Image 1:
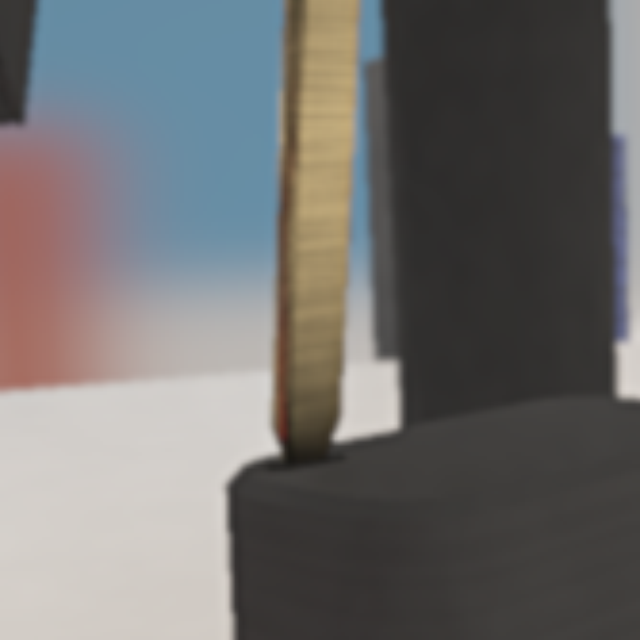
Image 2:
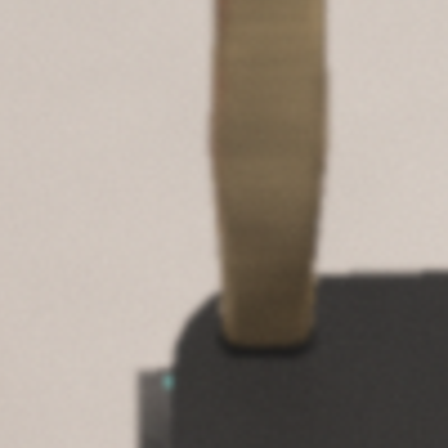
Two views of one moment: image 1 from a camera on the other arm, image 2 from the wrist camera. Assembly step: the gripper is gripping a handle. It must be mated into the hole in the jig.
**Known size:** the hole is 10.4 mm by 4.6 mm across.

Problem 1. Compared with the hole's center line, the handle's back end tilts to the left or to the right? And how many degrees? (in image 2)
Left, 1°

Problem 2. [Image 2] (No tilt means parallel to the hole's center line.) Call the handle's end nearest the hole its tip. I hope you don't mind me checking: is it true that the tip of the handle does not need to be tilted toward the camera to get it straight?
No
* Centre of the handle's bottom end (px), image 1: [305, 459]
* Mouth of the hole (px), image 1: [305, 462]
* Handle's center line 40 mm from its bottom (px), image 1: [319, 70]
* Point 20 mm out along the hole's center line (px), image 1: [297, 271]
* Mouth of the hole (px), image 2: [266, 337]
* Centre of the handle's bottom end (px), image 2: [266, 337]
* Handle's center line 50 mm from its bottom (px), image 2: [268, 192]
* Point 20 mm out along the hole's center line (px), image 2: [272, 259]
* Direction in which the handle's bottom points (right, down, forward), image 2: [0.03, 0.29, 0.96]
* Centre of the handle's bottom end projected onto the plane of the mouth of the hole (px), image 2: [266, 338]
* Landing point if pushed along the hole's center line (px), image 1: [305, 462]
